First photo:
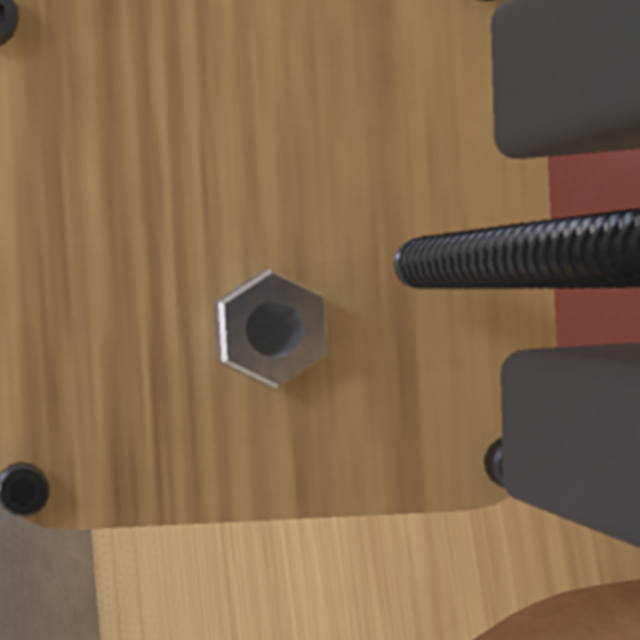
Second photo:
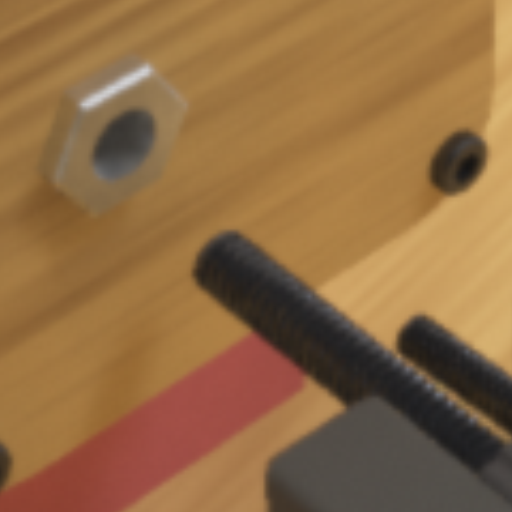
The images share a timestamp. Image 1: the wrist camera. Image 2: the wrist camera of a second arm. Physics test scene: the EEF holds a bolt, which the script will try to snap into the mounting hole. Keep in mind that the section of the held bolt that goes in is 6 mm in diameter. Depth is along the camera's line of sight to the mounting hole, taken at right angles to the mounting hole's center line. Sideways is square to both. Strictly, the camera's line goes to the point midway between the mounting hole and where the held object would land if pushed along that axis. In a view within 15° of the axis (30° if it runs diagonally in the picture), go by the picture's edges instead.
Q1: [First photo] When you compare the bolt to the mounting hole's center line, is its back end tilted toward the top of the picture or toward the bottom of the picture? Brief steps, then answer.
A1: Tip at (420, 263)
20 mm back along its center line: (560, 253)
If it were straight, that would be at (566, 245)
The difference has a component of 7.9 px toward the bottom of the picture
At about 12.08 px/mm, that's 7.9 / 12.08 = 0.7 mm
Its back end leans asin(0.7 / 20) = 2° that way, so its tip points toward the top of the picture
=> Down
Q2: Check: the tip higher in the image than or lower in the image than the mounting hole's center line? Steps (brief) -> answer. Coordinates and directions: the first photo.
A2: Tip at (420, 263), mounting hole at (275, 328)
Gap along the axis ≈ 2.8 mm
Pushed straight in, it lands at (405, 264)
Its miss has a component of 56.4 px toward the top of the picture
Scale that way ≈ 8.72 px/mm
Offset = 56.4 / 8.72 = 6.5 mm
=> Higher
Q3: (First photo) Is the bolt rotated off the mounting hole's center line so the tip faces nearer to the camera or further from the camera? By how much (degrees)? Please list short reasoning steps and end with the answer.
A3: If it were straight, the bolt would be seen about 30° from end-on
It's seen about 29° from end-on
Its back end leans 30 - 29 = 1° nearer to the camera, so its tip points further from the camera
=> Further, 1°
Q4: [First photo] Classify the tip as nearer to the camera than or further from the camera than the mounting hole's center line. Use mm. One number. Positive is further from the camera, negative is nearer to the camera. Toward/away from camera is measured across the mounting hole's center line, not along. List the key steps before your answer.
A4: The first photo: tip at (420, 263), mounting hole at (275, 328)
The second photo: tip at (218, 258), mounting hole at (124, 144)
Let g be the gap along the axis, d the offset away from the first photo's camera, and s the offset downward in the first photo
s ≈ -6.5 mm
In the first photo it looks 14.1 mm out along the axis: 0.37 g + 0.93 d + 0.09 s = 14.1
In the second photo it looks 12.1 mm out along the axis: 0.78 g + 0.52 d - 0.35 s = 12.1
Solving: g = 2.8 mm, d = 14.7 mm
=> 14.7
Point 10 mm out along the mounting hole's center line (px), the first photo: (315, 330)
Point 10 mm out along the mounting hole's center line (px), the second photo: (204, 205)
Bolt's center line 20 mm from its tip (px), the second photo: (373, 383)
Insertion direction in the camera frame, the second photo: [-0.67, -0.47, 0.58]
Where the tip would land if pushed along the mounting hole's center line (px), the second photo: (196, 241)
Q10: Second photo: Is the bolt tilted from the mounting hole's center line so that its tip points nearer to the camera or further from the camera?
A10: Further
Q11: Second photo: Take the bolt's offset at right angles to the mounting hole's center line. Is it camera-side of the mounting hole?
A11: No.
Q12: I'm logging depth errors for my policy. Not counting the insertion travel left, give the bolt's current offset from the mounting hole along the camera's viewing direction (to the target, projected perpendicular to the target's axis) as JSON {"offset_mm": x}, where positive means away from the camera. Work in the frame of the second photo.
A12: {"offset_mm": 15.8}
